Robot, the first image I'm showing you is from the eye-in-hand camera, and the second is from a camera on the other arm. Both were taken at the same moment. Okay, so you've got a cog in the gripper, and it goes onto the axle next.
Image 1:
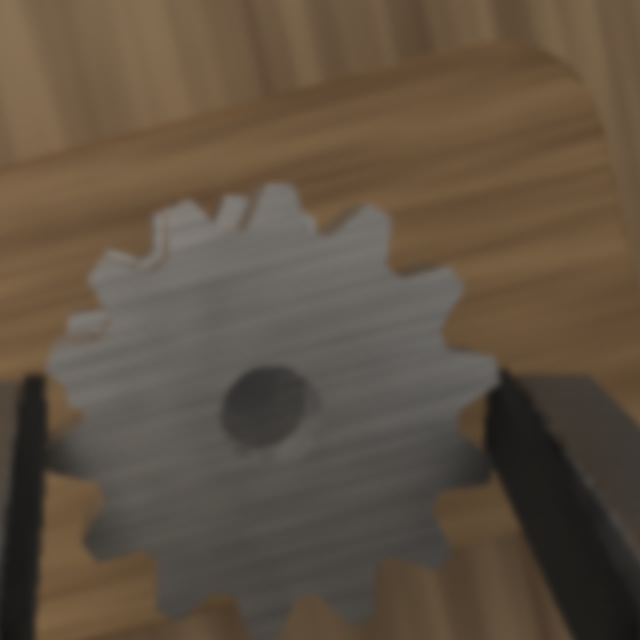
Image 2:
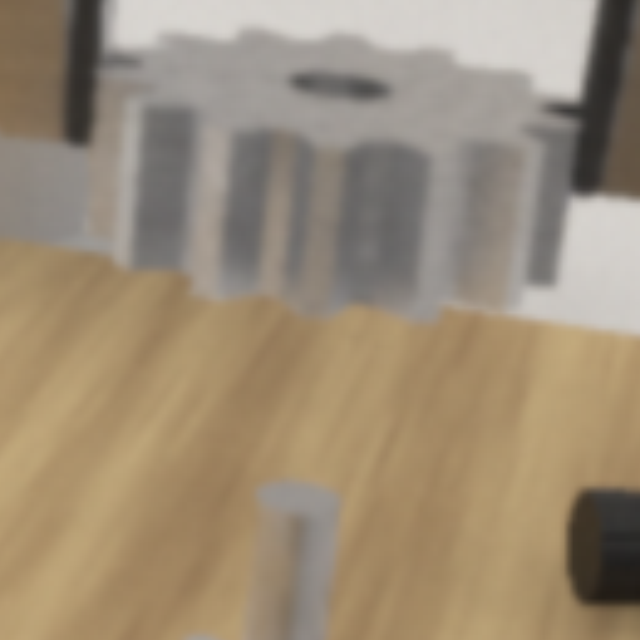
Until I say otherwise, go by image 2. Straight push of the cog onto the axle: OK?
Yes. It's lined up and straight, so slide it straight on.
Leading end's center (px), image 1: x=259, y=400
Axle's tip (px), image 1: x=243, y=381
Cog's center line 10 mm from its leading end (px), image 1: x=270, y=414
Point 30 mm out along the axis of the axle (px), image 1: x=273, y=416
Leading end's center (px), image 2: x=323, y=242
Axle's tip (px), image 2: x=299, y=497
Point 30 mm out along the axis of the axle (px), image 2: x=342, y=94
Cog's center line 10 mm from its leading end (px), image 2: x=338, y=103
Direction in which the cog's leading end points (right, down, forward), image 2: [-0.10, 0.92, 0.38]
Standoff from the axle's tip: 19.3 mm
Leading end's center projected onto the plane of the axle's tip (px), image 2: x=296, y=496
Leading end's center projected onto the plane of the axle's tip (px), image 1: x=242, y=379
